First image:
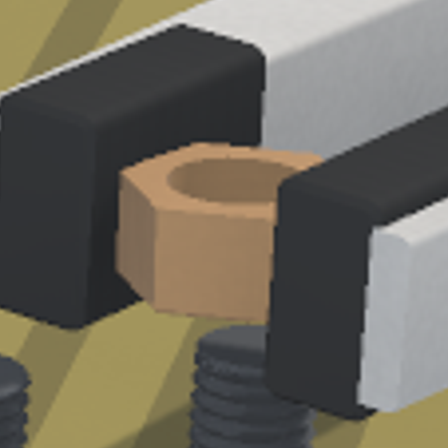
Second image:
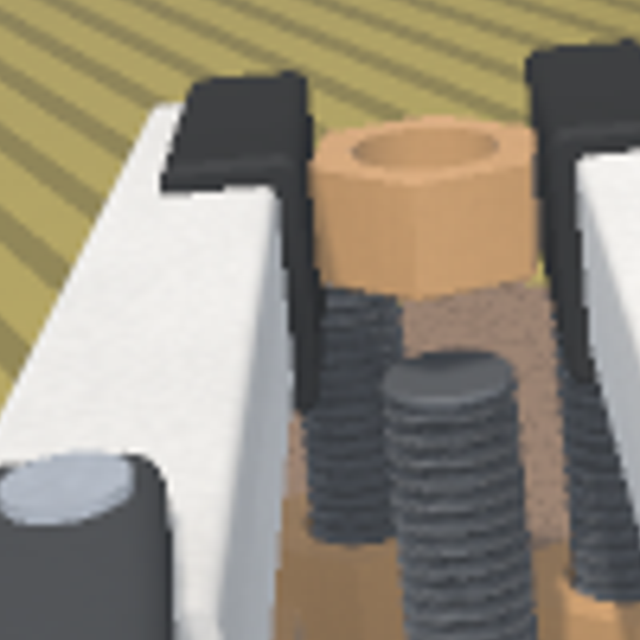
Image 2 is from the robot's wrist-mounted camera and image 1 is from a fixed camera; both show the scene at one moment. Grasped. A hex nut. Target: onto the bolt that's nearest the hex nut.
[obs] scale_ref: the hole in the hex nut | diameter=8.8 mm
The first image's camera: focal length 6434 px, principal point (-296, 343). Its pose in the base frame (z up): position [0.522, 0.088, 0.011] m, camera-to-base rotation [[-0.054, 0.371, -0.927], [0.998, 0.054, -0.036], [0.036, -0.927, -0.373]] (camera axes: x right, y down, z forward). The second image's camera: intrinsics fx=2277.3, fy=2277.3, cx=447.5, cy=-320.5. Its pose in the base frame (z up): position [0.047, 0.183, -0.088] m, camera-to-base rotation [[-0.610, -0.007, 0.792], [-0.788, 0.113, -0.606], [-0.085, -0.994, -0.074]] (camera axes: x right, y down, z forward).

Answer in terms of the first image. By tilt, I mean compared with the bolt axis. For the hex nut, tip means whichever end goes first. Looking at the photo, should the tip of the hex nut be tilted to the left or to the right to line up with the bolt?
To the left.
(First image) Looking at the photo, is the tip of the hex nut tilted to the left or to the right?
To the right.
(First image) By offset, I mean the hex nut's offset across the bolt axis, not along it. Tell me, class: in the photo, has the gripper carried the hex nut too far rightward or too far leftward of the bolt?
It has carried it too far leftward.
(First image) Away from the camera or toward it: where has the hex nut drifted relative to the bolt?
Toward it
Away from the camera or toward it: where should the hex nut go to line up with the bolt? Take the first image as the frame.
Away from it
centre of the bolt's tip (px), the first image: (258, 346)
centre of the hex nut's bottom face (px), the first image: (234, 285)
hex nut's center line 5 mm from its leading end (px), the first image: (236, 208)
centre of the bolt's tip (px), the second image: (448, 372)
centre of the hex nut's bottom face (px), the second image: (430, 261)
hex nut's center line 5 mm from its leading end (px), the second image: (426, 178)
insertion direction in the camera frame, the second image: [0.09, 0.99, 0.07]
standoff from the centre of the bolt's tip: 0.0053 m
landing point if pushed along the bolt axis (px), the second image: (438, 348)
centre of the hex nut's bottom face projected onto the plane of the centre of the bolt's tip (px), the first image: (228, 365)
